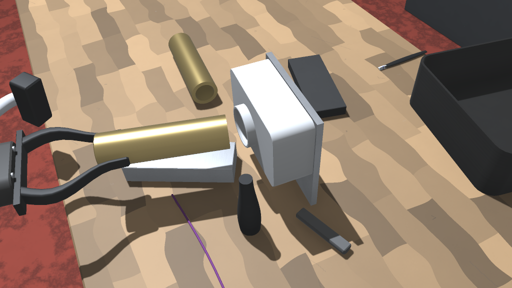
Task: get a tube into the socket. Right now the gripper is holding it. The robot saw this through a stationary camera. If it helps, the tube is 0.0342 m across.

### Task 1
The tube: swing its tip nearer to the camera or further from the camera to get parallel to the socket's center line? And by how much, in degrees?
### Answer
8.3° further

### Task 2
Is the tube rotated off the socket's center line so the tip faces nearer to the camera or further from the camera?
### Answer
Nearer

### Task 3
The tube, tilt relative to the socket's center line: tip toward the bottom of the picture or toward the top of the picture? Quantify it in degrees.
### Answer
8.2° down

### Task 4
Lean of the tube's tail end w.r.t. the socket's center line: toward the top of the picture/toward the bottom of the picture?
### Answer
Up

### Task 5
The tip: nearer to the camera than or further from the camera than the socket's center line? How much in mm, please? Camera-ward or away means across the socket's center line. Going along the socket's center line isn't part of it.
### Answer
Can't tell exactly from this view: somewhere between 4.0 mm nearer and 17.0 mm further. I'd look again from closer, or from another side.

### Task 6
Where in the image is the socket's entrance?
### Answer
(240, 127)

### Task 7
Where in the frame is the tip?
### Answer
(227, 131)

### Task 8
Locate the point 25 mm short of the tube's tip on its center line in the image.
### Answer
(202, 135)

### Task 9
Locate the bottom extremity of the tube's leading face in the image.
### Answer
(230, 148)

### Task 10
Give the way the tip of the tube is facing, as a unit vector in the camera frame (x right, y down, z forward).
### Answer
[0.98, -0.15, 0.09]

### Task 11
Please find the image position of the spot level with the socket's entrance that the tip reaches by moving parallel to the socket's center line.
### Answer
(239, 128)
